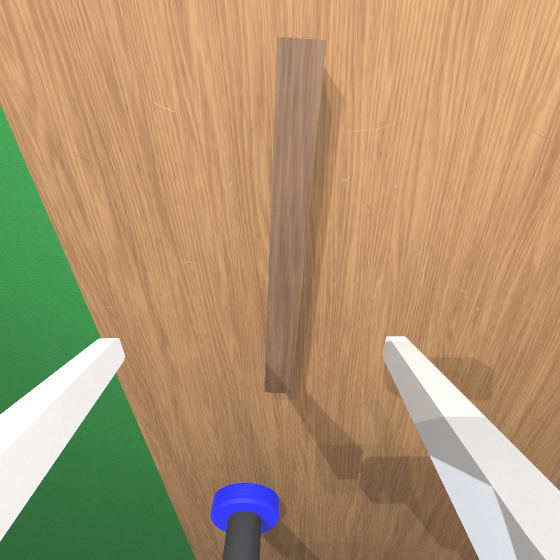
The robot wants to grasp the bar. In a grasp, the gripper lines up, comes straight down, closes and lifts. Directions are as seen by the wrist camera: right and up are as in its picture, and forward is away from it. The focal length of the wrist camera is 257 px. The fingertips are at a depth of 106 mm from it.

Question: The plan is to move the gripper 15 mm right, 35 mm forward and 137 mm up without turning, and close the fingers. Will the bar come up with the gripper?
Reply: Yes

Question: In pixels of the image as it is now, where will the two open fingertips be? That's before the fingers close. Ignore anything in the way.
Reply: (189, 80) and (386, 81)

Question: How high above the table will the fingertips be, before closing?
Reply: 13 mm

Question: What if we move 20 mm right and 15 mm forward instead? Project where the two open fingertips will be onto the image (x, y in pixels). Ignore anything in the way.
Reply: (184, 338) and (413, 337)

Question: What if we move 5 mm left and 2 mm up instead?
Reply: (111, 342) and (373, 340)
